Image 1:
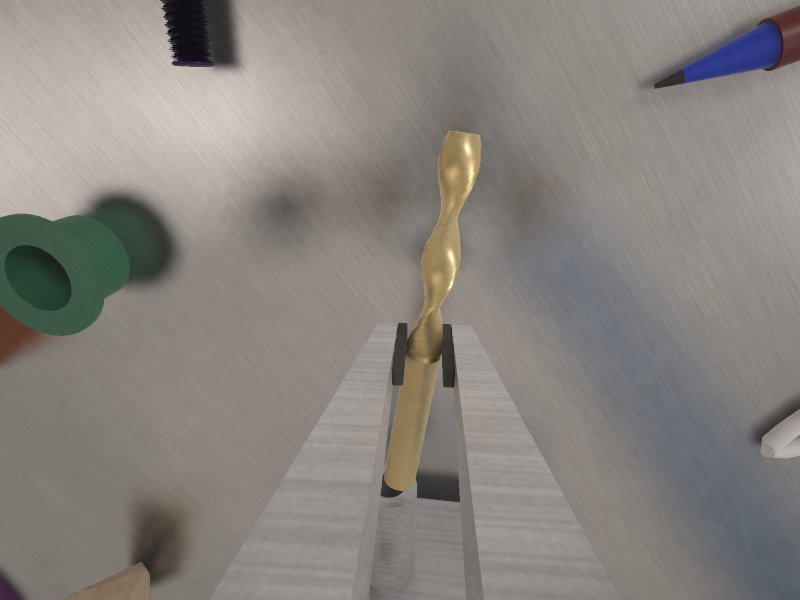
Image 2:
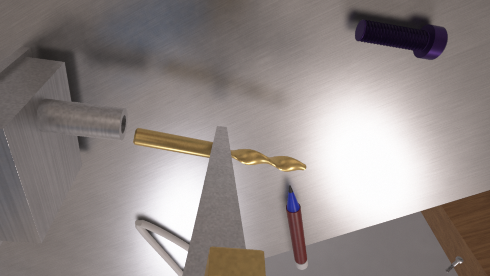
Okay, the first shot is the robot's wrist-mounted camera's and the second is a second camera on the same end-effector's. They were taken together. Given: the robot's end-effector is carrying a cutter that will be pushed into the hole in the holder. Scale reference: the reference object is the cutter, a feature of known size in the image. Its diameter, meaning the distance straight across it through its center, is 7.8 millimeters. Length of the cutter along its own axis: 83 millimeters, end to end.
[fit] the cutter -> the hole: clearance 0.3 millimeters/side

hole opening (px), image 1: (389, 484)
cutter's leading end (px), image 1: (399, 481)
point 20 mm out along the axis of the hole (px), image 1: (388, 424)
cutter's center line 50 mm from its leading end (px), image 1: (433, 298)
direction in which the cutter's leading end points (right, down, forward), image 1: [-0.14, 0.92, 0.37]
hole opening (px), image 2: (123, 124)
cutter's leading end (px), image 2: (134, 135)
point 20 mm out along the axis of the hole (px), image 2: (169, 129)
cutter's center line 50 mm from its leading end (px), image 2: (241, 155)
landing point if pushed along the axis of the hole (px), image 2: (121, 134)
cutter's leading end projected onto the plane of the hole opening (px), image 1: (399, 497)

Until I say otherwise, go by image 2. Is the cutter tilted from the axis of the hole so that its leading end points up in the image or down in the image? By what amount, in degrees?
up, 5°

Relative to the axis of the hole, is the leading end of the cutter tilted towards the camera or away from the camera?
towards

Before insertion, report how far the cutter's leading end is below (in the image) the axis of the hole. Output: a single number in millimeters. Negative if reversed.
+4.6

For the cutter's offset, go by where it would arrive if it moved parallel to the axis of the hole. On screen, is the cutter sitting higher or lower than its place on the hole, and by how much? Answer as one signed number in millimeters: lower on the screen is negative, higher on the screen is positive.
-4.6 mm
